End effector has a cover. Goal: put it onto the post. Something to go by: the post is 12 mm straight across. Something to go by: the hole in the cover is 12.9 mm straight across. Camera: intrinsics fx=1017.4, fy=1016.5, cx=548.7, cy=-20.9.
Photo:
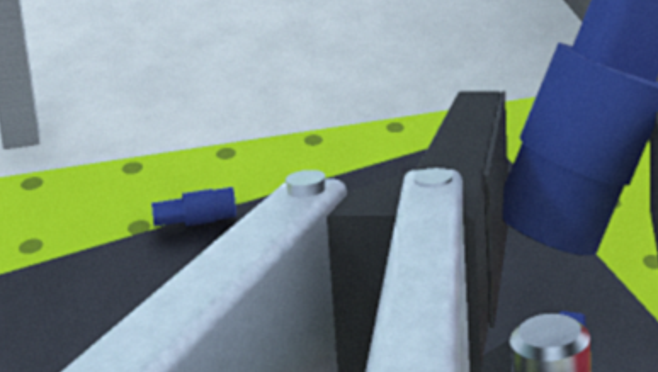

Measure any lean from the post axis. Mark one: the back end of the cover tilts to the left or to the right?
right

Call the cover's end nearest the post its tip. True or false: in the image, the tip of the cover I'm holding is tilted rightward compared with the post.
False

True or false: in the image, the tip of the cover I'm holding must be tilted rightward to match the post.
True

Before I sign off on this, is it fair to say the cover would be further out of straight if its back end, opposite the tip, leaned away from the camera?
Yes

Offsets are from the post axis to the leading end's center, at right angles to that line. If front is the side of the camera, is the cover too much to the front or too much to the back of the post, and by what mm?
Too much to the back, 4.5 mm.

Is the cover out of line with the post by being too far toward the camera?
No
